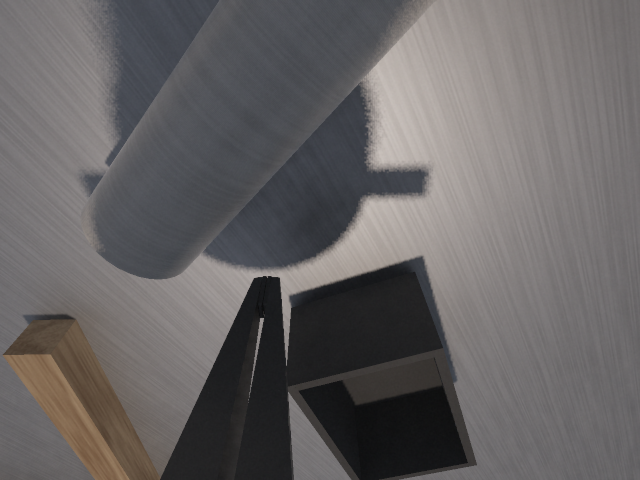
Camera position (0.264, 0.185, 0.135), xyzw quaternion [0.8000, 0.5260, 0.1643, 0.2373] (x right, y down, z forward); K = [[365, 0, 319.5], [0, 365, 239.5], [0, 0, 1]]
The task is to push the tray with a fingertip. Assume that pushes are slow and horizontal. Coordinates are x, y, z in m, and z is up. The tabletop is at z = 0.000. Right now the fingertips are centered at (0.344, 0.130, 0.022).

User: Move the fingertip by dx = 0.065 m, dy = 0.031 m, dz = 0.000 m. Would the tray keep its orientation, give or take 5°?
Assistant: No

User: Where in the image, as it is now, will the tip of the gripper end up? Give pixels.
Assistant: (390, 358)
